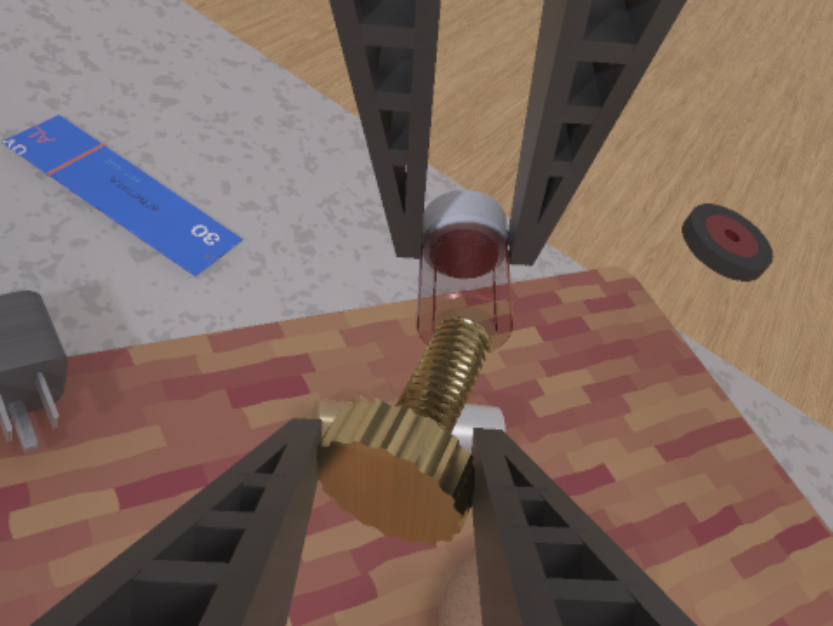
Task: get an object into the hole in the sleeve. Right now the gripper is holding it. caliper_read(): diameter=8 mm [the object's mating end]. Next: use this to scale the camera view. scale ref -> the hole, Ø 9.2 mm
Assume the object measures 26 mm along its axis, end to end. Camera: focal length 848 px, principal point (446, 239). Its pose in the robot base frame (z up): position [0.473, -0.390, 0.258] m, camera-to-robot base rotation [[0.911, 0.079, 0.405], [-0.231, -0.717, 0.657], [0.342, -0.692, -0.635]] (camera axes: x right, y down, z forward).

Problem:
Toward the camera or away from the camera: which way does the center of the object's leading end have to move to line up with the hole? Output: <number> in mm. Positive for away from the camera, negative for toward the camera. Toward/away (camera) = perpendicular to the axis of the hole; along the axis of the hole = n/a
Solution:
+3

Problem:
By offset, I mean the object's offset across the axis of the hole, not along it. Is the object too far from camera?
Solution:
No

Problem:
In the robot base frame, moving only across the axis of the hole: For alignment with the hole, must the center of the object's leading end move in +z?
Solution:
no

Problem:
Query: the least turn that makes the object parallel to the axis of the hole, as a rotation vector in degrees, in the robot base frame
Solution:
[-7, 2, 20]

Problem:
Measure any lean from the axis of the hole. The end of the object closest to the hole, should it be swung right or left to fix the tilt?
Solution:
It should be swung left.

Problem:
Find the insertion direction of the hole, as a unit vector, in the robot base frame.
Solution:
[0.25, 0.97, 0.01]

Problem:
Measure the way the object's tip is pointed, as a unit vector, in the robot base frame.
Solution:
[0.57, 0.81, 0.13]
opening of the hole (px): (464, 328)
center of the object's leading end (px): (465, 336)
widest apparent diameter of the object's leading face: 56 px
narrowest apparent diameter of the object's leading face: 35 px
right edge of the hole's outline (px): (497, 328)
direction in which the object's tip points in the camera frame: [0.37, -0.63, 0.68]
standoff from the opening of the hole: 4 mm
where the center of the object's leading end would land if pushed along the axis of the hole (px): (465, 315)
